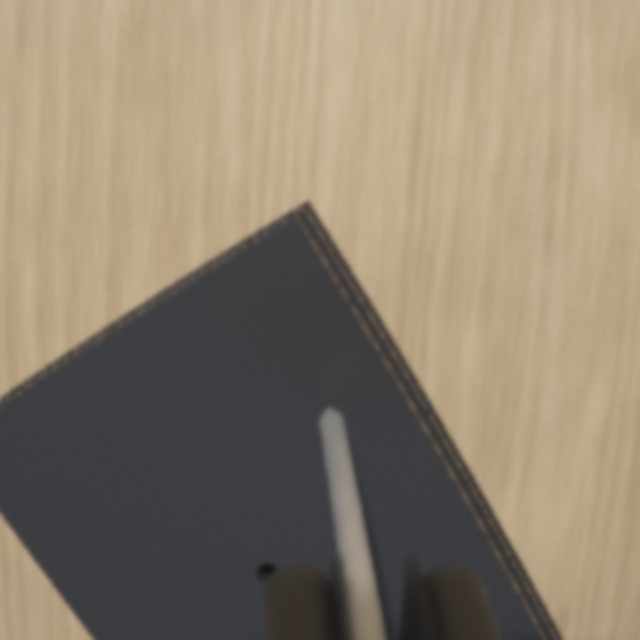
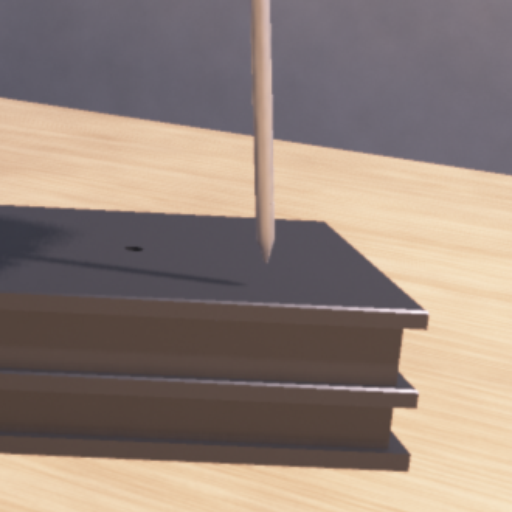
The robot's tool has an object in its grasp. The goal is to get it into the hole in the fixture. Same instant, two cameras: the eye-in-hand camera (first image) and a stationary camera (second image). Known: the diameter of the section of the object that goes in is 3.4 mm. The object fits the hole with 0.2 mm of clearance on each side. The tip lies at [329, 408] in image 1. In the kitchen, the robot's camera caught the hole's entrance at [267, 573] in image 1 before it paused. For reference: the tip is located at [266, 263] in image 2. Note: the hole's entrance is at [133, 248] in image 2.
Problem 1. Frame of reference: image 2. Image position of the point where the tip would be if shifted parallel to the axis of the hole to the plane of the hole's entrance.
[263, 288]

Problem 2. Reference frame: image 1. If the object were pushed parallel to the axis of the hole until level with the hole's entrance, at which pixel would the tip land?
[330, 400]

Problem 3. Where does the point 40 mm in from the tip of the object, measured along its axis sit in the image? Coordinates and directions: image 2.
[260, 45]

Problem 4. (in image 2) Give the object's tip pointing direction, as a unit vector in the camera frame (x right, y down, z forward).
[0.08, 0.96, 0.27]

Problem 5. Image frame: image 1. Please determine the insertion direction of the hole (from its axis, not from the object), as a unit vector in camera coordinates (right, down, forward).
[0.12, -0.41, 0.90]

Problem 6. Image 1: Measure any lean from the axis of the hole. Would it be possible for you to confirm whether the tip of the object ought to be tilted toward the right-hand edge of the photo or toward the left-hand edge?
It ought to be tilted toward the right-hand edge.

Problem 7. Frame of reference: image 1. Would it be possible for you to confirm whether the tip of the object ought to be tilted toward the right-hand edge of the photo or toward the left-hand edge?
It ought to be tilted toward the right-hand edge.

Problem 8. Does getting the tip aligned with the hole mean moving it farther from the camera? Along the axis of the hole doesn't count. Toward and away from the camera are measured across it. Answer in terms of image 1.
yes

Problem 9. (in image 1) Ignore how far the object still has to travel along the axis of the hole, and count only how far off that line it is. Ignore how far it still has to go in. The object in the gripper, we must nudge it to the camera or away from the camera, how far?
Away from the camera, 31.8 mm.

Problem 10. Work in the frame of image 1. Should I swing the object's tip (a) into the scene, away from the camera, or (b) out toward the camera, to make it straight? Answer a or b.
a

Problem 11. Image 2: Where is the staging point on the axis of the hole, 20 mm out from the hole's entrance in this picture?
[142, 149]

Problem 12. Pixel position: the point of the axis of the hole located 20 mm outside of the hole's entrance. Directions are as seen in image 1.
[253, 632]
